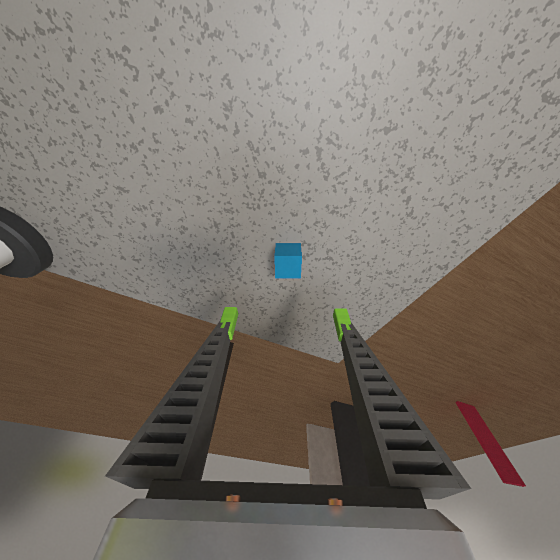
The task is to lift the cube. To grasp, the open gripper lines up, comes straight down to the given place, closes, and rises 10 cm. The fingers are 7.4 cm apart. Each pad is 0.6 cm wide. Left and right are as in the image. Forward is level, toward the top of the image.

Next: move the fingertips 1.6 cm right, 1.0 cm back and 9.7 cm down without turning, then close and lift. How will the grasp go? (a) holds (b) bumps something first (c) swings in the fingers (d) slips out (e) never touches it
a

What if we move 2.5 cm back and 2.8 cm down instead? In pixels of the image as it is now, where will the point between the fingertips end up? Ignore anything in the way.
[285, 308]

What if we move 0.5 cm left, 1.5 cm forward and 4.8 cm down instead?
[280, 262]

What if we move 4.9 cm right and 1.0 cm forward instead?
[351, 303]

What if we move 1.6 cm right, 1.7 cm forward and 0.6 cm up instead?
[308, 301]
